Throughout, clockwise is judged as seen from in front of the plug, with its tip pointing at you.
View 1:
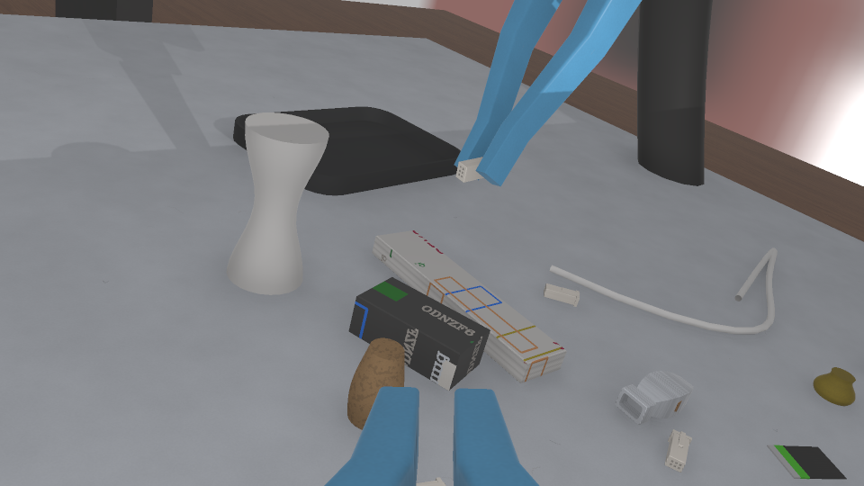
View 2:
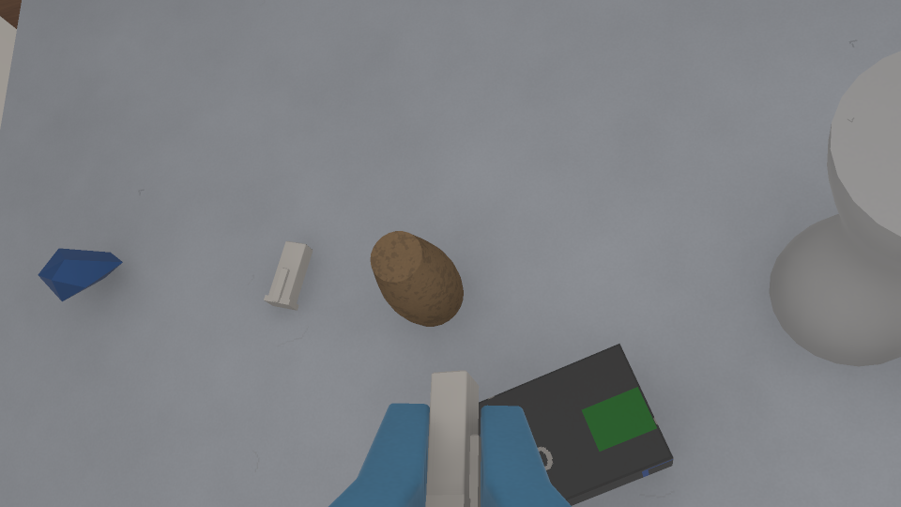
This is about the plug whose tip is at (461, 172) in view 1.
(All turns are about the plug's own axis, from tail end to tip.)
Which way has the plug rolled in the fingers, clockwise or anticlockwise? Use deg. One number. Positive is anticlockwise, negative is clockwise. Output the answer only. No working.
-17
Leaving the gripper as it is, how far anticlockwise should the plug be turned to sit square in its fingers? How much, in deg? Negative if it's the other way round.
17
